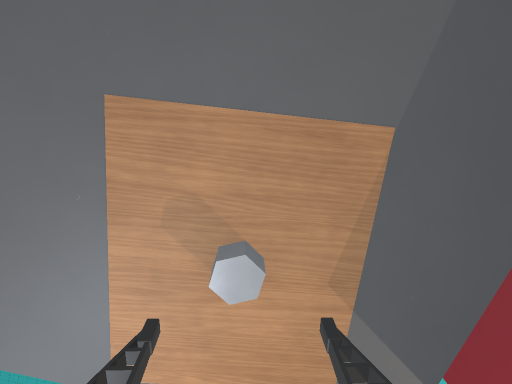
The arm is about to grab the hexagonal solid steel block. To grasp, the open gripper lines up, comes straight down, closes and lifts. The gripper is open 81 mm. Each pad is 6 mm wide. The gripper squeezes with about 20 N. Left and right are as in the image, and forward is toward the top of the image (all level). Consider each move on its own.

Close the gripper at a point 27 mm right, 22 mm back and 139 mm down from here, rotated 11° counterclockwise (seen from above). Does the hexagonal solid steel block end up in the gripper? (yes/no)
no

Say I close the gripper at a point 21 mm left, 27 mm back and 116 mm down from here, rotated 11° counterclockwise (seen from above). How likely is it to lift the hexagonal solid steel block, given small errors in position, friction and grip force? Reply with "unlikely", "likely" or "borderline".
unlikely

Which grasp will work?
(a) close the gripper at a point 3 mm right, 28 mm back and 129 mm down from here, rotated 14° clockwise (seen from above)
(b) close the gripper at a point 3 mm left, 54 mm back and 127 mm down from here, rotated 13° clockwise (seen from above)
(b)
